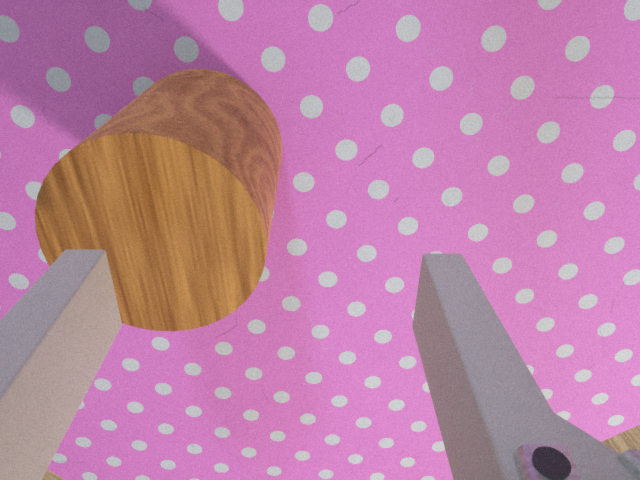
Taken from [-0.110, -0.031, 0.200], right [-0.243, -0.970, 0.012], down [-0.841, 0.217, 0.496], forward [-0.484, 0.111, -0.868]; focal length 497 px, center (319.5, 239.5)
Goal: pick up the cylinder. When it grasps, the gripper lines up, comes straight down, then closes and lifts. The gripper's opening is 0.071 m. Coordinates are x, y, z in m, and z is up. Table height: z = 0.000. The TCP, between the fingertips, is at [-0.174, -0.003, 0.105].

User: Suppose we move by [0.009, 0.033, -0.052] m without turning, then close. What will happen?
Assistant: It's held firmly, and lifts cleanly.
